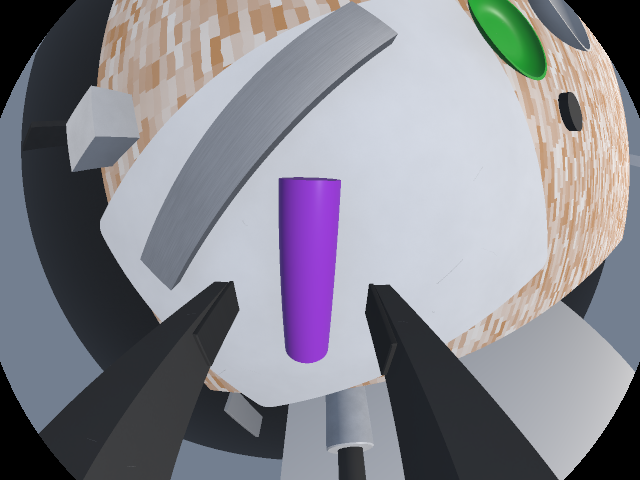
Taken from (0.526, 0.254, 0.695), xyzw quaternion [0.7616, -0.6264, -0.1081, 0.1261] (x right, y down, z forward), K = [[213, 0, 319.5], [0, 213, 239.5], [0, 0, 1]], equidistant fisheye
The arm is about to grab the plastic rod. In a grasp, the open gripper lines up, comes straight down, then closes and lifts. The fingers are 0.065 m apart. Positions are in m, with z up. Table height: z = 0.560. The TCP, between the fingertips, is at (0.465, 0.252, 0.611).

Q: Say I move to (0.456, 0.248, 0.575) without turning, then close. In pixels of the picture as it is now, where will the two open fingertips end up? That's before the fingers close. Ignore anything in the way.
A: (260, 278) and (358, 279)

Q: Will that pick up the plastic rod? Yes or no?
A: Yes
